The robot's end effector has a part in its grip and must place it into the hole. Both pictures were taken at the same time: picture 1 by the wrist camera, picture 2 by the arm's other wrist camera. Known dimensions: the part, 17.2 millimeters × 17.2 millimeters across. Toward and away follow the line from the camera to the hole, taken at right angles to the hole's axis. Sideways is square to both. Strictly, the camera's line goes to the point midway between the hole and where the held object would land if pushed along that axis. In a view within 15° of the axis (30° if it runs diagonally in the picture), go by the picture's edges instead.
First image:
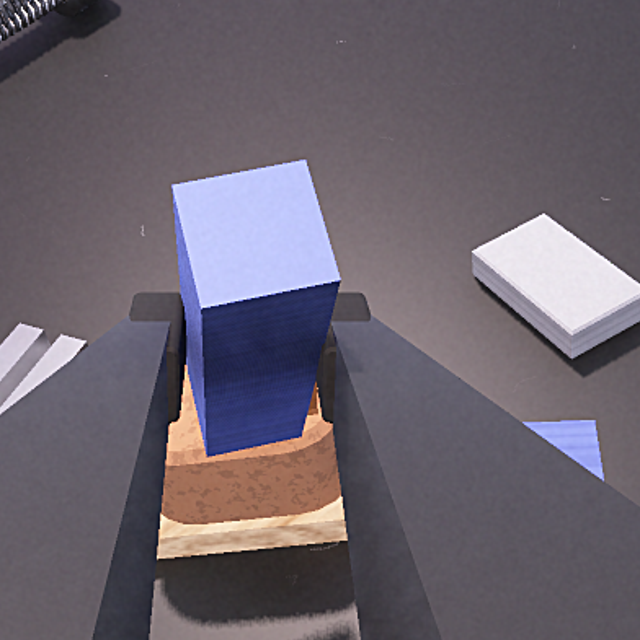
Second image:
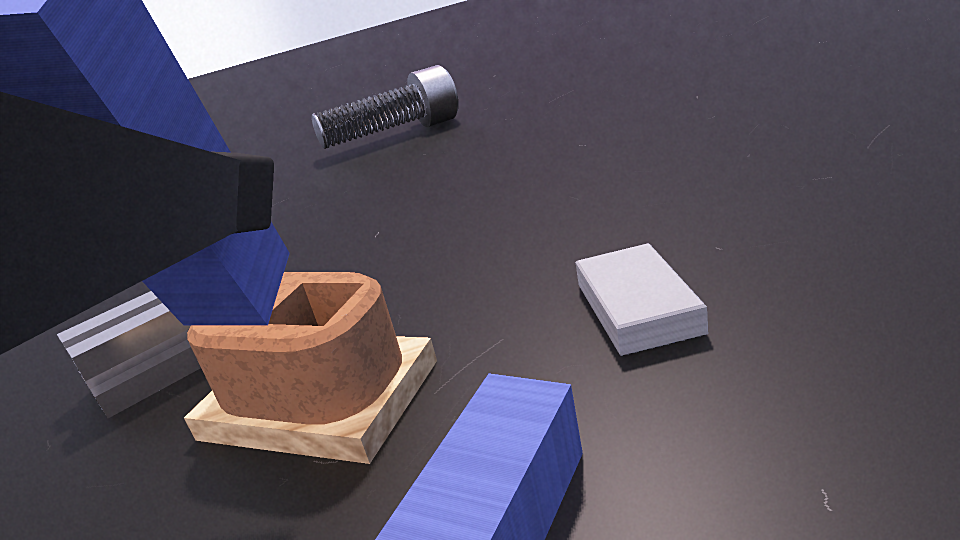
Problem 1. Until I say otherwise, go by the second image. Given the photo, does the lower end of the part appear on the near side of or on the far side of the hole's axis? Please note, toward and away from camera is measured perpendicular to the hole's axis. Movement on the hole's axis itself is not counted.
Near side

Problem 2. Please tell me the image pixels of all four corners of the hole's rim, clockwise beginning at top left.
(257, 323), (302, 282), (364, 283), (323, 326)

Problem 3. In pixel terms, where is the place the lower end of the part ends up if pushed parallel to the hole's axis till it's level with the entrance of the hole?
(260, 341)

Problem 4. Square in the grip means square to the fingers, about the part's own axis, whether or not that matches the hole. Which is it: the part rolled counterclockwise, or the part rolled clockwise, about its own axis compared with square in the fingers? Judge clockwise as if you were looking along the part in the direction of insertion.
Counterclockwise

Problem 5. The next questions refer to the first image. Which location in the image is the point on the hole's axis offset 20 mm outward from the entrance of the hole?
(253, 313)

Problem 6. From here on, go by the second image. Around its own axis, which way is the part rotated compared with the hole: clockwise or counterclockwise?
Counterclockwise

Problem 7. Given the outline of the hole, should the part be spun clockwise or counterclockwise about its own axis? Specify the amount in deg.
12° clockwise

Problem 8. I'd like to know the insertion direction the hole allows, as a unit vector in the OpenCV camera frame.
[0.20, 0.87, 0.45]

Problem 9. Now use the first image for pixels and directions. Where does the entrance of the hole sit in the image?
(272, 386)

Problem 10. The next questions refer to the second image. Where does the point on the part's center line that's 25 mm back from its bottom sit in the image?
(176, 205)

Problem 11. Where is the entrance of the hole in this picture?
(312, 302)

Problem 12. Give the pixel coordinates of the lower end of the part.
(238, 288)

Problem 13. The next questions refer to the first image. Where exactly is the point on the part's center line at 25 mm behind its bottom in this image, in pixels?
(246, 352)

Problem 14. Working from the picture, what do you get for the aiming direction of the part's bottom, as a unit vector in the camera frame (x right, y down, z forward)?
[-0.02, 0.39, 0.92]

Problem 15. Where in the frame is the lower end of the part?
(243, 401)

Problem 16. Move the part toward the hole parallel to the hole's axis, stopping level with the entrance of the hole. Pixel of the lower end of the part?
(257, 447)

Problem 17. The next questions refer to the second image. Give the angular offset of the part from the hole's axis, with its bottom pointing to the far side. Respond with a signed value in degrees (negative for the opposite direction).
26

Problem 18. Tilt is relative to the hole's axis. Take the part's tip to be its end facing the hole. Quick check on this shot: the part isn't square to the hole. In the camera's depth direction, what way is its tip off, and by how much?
Away from the camera, 26°

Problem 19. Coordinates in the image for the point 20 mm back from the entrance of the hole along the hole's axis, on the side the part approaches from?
(282, 222)
